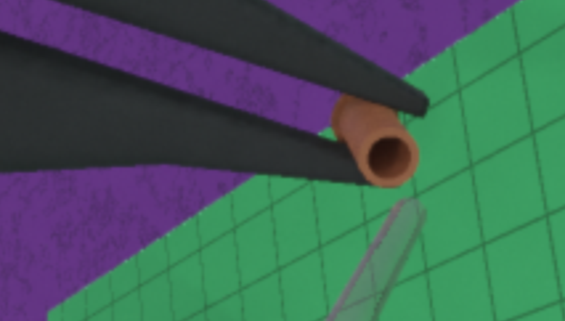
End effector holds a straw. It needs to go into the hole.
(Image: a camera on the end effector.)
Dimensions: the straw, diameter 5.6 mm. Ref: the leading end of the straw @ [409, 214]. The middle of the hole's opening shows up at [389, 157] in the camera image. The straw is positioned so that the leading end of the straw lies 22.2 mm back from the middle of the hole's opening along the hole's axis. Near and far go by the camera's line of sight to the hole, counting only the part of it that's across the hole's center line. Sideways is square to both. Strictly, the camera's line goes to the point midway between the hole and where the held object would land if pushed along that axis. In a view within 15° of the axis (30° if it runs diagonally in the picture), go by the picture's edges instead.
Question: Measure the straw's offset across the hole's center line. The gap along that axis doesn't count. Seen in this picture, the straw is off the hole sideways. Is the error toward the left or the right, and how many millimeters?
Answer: Toward the left, 2.0 mm
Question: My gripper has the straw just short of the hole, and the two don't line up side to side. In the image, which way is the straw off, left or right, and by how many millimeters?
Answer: Left, 2.0 mm
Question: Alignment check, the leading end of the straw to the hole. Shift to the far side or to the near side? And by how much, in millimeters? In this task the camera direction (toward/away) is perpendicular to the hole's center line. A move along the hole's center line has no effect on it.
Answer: Near side, 3.2 mm
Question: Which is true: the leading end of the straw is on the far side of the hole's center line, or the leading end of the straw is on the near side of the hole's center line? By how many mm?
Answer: Far side, 3.2 mm
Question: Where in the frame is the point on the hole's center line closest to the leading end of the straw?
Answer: [410, 190]
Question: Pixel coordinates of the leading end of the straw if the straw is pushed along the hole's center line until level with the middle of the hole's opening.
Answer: [388, 179]
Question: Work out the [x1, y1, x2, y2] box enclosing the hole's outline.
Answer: [367, 136, 411, 179]
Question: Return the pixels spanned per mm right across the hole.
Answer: 6.0
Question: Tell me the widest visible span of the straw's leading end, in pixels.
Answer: 36 px
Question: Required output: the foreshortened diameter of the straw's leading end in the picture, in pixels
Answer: 34 px
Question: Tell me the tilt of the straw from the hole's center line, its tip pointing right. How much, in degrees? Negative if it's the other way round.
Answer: 16
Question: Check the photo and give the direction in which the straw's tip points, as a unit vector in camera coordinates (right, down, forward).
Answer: [0.27, -0.39, 0.88]
